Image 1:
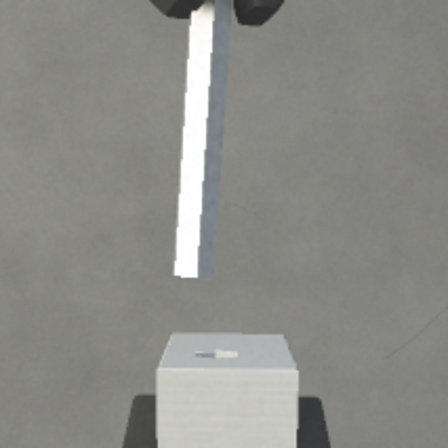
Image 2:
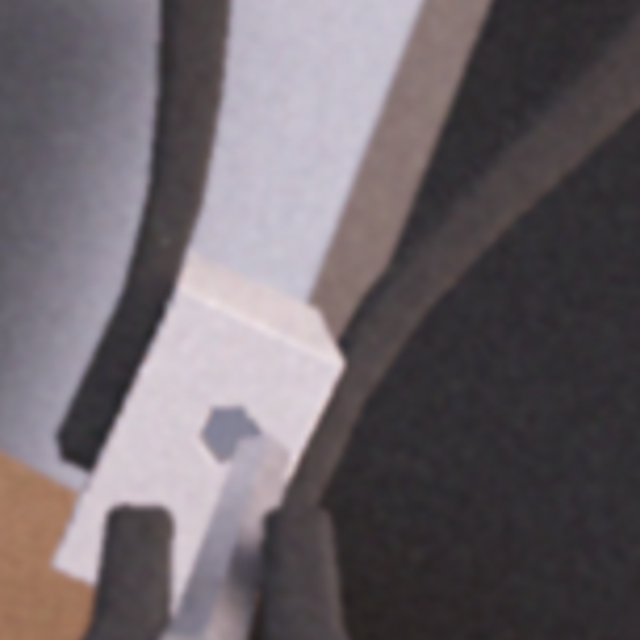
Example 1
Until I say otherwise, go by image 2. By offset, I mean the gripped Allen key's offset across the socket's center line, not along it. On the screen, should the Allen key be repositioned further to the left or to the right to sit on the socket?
It should be repositioned further to the left.

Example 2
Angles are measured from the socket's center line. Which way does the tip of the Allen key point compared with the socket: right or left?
Right

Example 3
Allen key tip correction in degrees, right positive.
-5.3

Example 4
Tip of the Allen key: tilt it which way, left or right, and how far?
5.3° to the left

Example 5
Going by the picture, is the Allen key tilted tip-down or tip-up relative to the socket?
tip-up

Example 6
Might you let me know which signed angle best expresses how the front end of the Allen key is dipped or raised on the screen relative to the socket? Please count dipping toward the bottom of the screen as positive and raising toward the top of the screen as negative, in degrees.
-3.2°

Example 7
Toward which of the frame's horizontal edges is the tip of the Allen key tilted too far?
Toward the top edge

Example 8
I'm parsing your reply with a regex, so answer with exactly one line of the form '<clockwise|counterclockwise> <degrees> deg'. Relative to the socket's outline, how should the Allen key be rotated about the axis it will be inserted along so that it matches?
clockwise 10.0 deg

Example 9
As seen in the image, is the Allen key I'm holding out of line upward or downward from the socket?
downward

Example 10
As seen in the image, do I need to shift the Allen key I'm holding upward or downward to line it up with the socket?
upward
